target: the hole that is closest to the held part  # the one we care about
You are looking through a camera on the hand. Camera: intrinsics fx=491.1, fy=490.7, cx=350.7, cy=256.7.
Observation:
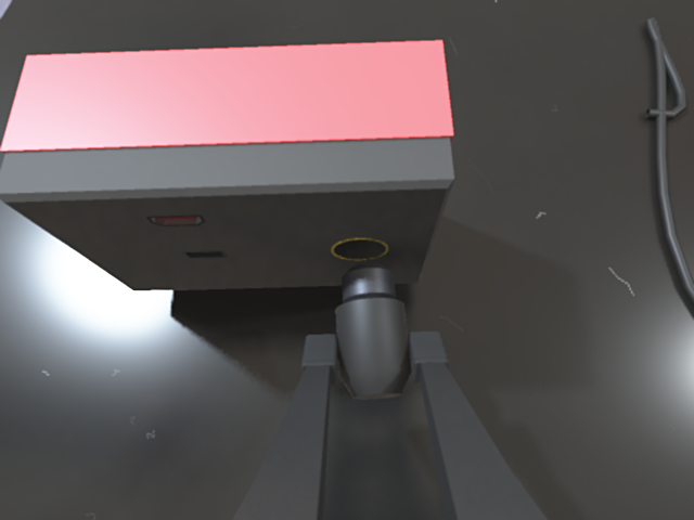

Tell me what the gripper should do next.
Tilt the held part's rear end 3° left, pivoting on its tip. Shift the held part 2 mm left and 1 mm to the near side. Then slide it straight in.
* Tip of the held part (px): (366, 269)
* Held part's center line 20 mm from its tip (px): (371, 325)
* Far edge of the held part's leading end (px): (366, 275)
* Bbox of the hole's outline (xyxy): [333, 239, 386, 259]
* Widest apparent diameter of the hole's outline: 53 px
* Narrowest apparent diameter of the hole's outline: 20 px
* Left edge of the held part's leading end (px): (348, 271)
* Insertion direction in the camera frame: [-0.02, -0.93, 0.37]
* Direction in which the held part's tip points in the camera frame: [-0.07, -0.93, 0.37]
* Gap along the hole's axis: 7 mm
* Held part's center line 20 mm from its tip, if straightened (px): (368, 325)
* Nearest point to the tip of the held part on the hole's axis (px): (360, 269)
